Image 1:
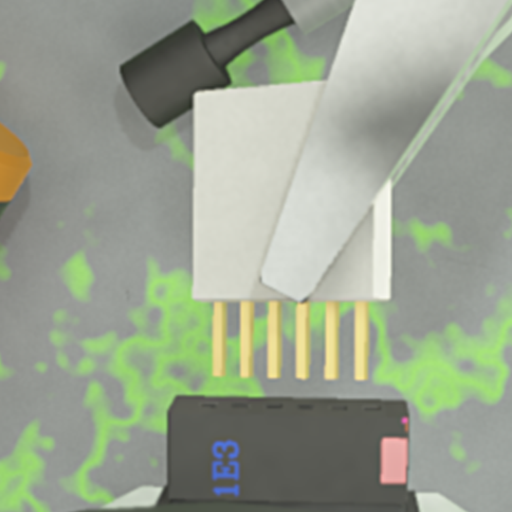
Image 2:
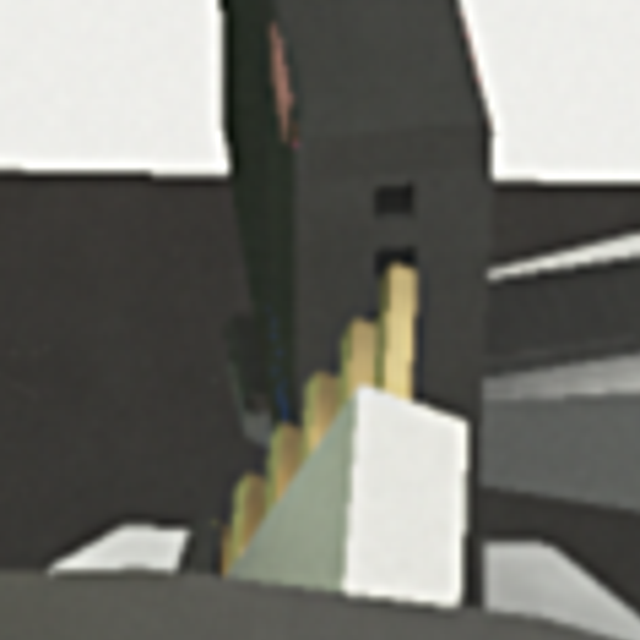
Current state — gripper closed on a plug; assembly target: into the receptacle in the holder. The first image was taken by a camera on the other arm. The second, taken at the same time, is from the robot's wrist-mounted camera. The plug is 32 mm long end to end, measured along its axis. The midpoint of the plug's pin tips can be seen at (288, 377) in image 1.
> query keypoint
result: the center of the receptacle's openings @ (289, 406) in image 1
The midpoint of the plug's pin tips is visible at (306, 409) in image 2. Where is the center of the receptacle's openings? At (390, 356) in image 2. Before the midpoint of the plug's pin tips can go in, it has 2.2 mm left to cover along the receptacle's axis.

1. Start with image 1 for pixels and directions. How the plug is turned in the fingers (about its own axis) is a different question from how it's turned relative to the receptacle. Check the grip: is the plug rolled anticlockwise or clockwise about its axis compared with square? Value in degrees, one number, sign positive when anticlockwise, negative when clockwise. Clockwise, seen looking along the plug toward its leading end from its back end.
-25
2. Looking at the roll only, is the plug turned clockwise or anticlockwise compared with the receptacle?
clockwise
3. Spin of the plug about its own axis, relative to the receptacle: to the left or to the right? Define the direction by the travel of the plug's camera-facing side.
left
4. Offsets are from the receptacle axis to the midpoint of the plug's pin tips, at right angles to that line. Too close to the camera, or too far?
Too far.
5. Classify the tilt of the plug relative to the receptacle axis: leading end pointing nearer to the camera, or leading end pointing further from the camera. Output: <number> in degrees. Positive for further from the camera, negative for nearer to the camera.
-11
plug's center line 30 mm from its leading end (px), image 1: (291, 106)
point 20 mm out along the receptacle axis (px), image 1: (292, 220)
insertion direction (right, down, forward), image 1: [-0.02, 0.98, 0.20]
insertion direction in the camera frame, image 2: [-0.18, -0.67, 0.72]
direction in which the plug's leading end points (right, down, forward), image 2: [0.01, -0.68, 0.73]
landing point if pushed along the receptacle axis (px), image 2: (298, 370)
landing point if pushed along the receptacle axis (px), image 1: (288, 397)
